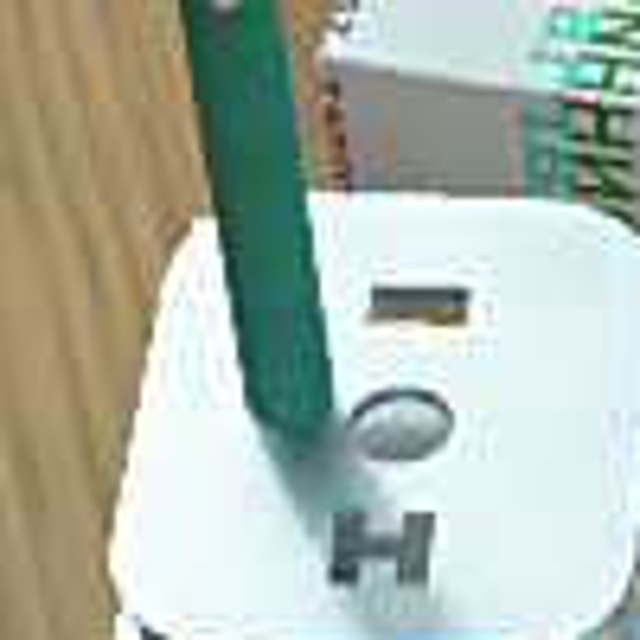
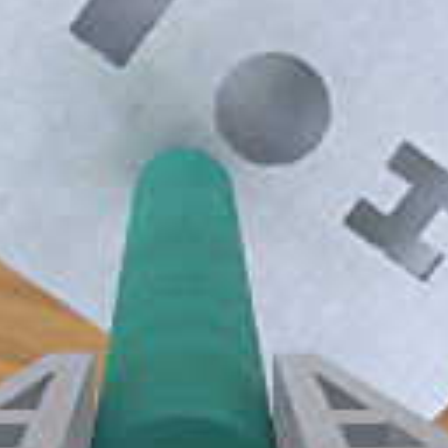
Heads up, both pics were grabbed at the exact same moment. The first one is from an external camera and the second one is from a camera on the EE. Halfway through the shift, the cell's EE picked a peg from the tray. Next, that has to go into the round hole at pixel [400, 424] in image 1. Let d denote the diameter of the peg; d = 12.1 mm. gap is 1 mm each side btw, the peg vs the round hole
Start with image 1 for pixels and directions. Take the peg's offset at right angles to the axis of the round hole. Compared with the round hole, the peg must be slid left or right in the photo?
Right
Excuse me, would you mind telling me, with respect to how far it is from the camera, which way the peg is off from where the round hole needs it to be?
Too far from the camera
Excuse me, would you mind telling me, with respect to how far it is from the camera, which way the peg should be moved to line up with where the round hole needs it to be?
Nearer the camera
